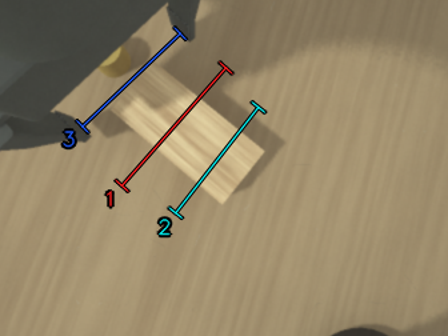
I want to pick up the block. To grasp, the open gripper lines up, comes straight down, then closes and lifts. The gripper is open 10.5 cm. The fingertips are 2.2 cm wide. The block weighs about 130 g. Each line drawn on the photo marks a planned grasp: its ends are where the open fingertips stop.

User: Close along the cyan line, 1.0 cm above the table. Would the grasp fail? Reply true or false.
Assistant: false
